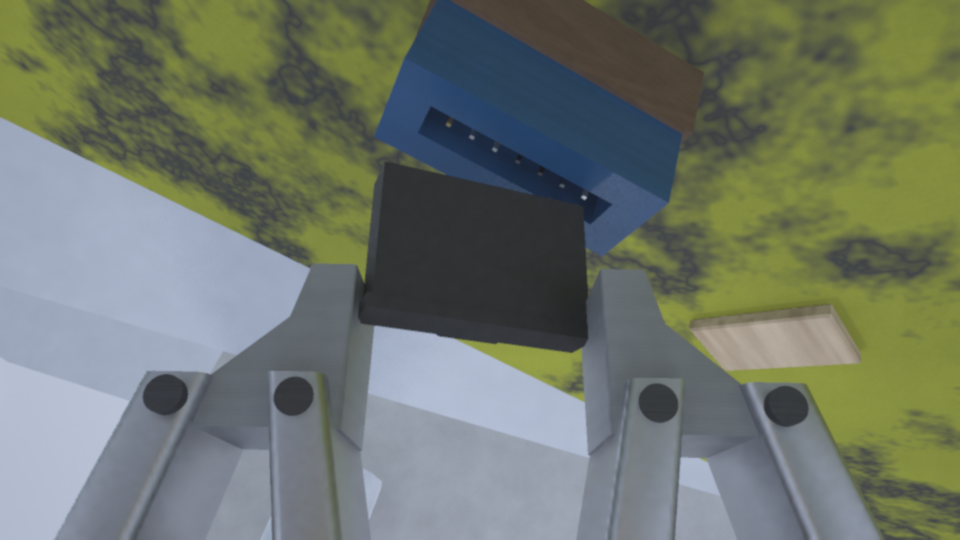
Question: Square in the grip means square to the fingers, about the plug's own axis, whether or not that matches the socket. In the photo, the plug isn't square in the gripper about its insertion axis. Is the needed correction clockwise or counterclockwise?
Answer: Counterclockwise
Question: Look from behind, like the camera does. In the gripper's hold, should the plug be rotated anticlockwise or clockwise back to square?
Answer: It should be rotated anticlockwise by 21 degrees.
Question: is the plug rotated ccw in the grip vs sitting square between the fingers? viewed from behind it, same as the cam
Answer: no
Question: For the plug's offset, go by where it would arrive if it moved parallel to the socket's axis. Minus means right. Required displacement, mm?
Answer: -3.5 mm
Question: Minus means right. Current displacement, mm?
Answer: 3.5 mm
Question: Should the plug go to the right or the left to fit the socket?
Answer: It should go to the right.
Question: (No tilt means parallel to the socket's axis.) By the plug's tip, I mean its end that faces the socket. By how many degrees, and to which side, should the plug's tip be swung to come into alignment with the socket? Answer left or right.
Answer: 18 degrees, right
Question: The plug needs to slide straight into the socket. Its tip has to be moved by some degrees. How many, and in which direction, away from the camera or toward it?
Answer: 5 degrees, away from the camera.
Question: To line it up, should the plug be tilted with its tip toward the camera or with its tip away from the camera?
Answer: Tilt it 5° with its tip away from the camera.
